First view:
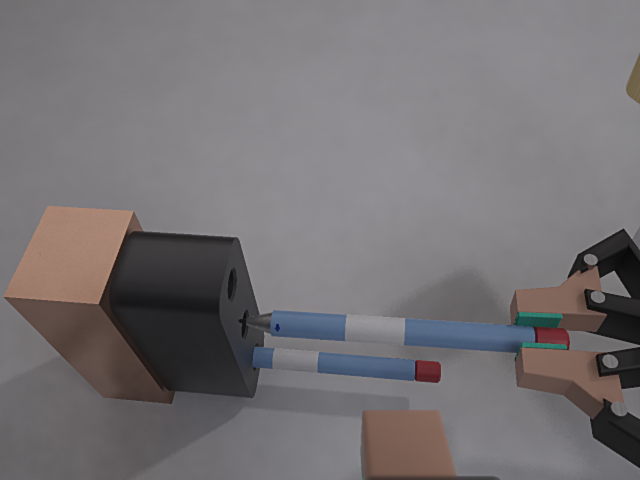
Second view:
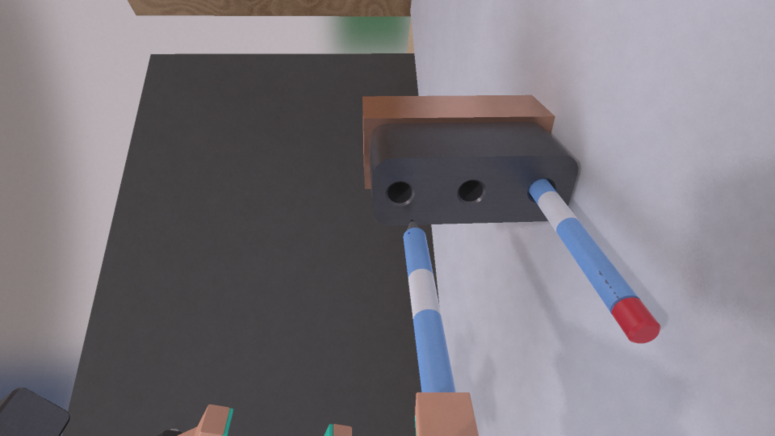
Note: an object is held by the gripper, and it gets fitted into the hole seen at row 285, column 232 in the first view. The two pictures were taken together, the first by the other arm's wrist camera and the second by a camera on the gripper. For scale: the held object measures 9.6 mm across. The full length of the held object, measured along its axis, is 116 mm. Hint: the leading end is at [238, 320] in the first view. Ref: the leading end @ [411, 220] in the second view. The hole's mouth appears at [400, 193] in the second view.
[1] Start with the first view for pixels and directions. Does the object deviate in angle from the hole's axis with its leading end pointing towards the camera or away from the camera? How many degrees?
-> 1 degree away
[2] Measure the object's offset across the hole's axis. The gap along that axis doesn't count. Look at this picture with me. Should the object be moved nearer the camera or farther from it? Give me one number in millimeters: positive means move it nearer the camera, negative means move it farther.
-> -0.8 mm
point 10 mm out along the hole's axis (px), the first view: [258, 287]
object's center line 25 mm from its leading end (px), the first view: [305, 325]
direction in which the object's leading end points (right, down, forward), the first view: [-0.99, -0.05, 0.12]
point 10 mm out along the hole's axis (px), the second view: [402, 205]
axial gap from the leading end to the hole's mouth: 0.38 cm
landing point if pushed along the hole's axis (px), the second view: [410, 215]
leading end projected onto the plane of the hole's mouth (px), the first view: [228, 320]
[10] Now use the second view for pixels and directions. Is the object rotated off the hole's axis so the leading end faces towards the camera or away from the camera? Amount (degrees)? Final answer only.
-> 0 degrees
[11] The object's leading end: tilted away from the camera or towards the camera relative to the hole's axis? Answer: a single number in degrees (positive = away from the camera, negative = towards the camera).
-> 0
